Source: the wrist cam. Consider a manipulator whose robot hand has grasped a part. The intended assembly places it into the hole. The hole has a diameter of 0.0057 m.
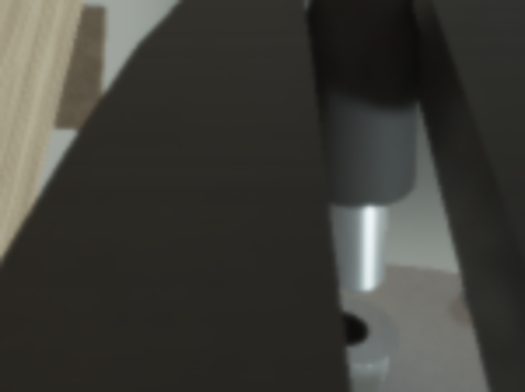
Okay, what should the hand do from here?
Tilt the part's tail end 6° to the right, pivoting on its leading end. Shift the part 0.8 mm to the left and 2.5 mm nearer to the camera. Then push it straight in.

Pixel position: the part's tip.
[354, 281]

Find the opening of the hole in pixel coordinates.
[338, 328]

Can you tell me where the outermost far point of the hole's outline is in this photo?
[341, 311]

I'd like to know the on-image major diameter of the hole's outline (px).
62 px

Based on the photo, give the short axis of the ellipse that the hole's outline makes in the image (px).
36 px

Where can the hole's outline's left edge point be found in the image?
[308, 322]

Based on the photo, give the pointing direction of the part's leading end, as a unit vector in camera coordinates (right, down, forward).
[0.03, 0.93, 0.36]

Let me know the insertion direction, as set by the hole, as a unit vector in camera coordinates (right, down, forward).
[-0.08, 0.92, 0.37]

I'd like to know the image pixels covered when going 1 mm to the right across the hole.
10.8

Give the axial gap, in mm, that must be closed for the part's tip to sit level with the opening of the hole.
3.8 mm

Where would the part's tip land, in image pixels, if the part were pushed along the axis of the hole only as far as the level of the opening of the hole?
[349, 314]
